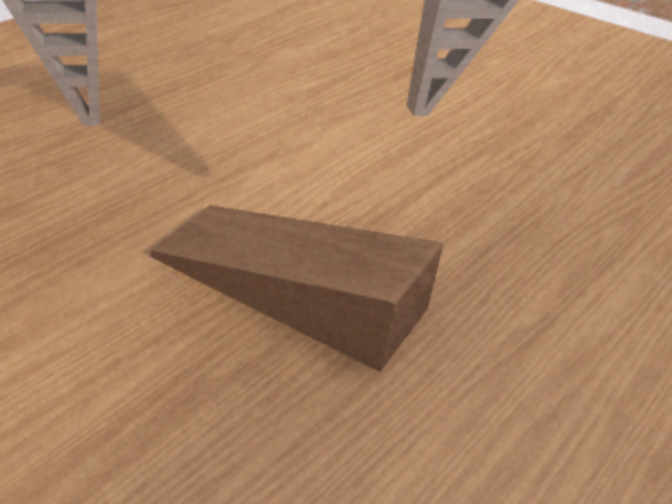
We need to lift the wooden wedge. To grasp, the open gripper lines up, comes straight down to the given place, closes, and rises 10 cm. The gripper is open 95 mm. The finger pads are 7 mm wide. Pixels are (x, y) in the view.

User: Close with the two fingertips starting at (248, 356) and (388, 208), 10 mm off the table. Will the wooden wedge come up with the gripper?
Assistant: Yes
